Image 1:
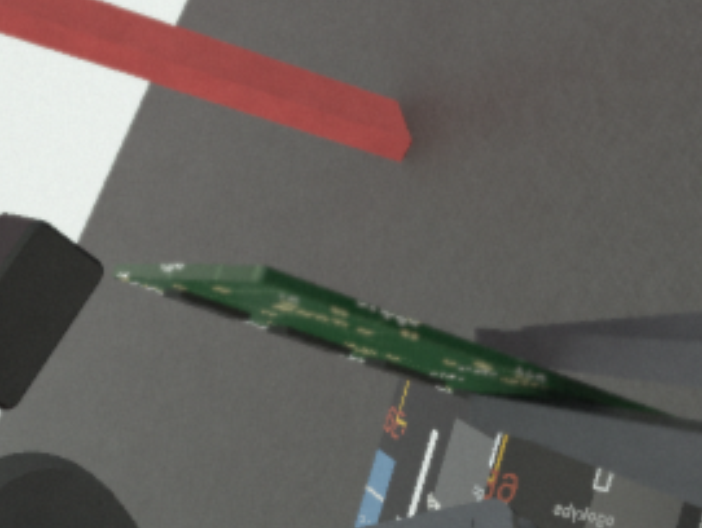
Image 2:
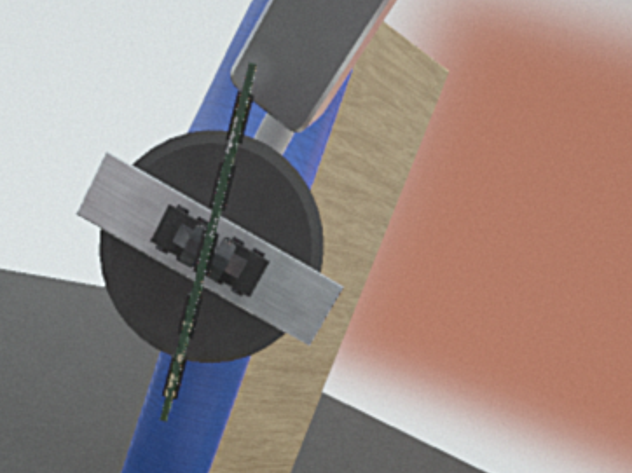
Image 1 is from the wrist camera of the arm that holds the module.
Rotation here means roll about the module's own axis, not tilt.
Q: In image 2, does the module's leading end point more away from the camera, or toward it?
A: toward
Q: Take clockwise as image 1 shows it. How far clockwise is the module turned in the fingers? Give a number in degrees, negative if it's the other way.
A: 14
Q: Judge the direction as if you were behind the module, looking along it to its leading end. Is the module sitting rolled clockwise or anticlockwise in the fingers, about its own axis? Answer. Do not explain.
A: clockwise
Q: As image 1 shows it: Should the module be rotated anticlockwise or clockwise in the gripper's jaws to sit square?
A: anticlockwise
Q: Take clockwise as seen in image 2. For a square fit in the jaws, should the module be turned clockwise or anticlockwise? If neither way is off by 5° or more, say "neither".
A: clockwise
